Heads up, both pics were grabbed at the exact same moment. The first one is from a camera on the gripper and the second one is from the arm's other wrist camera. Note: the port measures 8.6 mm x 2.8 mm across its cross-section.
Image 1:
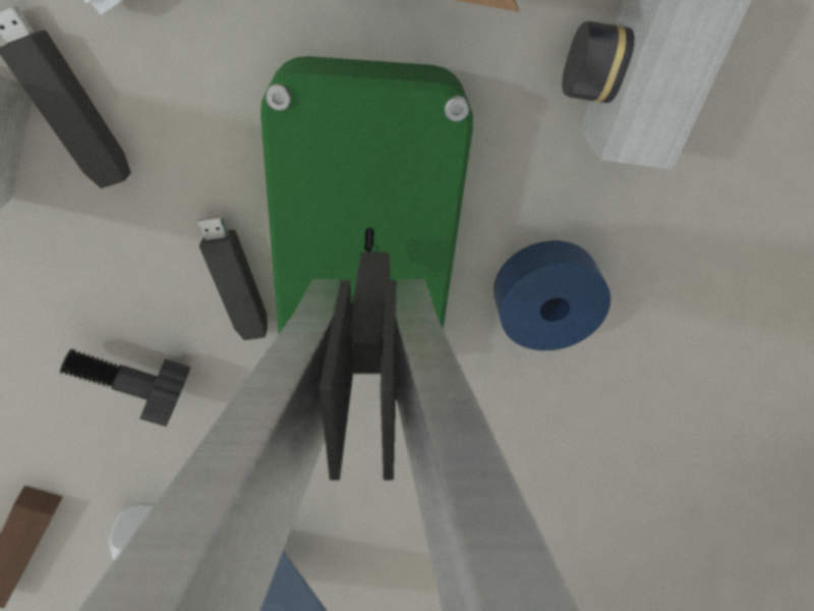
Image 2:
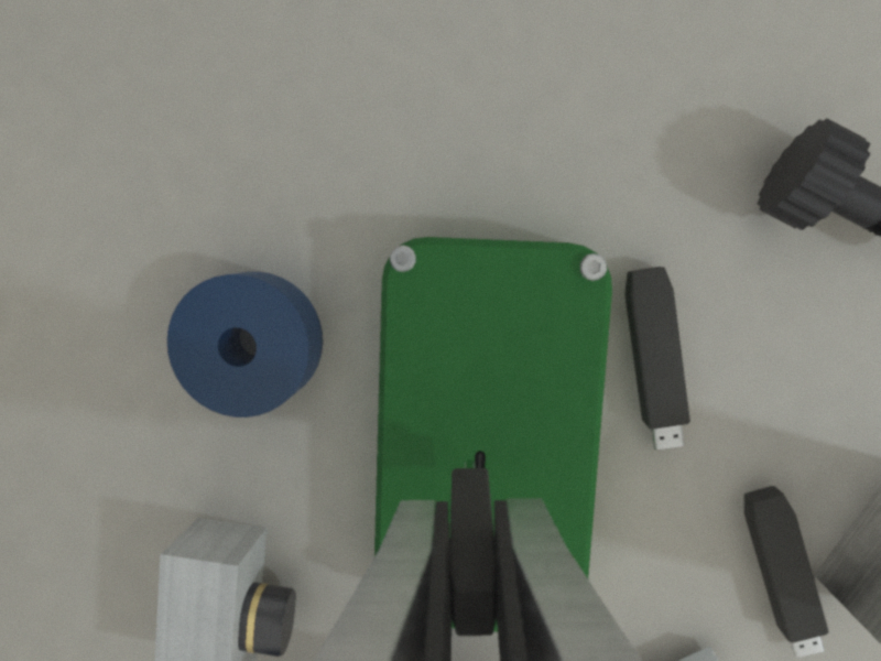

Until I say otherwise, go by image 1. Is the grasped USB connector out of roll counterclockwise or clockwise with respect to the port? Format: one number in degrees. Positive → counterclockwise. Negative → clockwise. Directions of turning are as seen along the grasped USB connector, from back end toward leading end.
4
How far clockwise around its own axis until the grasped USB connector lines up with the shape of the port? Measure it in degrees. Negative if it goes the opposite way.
4
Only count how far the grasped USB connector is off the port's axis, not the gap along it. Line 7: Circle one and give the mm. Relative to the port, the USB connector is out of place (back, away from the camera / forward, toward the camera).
Back, away from the camera, 1.0 mm
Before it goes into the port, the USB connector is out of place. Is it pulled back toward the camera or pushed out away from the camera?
Pushed out
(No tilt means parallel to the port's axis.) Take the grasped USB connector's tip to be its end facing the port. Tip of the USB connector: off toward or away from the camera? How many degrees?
Away, 6°
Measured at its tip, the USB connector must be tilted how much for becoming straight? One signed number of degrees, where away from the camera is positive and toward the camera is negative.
-6°
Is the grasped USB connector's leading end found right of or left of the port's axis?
Right
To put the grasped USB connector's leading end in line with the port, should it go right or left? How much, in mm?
Left, 2.2 mm
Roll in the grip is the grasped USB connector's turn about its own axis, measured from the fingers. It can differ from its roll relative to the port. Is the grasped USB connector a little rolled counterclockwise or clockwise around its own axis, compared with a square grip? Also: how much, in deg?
0 degrees
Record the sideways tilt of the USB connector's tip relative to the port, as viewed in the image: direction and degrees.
Right, 2°
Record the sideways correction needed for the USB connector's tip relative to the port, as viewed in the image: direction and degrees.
Left, 2°
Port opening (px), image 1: (369, 239)
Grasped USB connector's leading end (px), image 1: (376, 257)
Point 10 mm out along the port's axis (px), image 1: (368, 257)
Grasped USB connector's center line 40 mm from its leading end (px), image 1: (368, 336)
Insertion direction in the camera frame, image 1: [-0.04, -0.61, 0.79]
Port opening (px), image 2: (479, 466)
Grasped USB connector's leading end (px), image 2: (470, 474)
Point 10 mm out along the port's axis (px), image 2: (479, 482)
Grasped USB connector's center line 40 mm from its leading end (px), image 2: (473, 580)
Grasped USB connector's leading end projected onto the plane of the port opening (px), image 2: (470, 462)
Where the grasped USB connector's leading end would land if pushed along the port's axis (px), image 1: (376, 243)
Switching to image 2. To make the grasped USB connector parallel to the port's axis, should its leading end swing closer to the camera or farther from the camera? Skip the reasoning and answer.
Farther
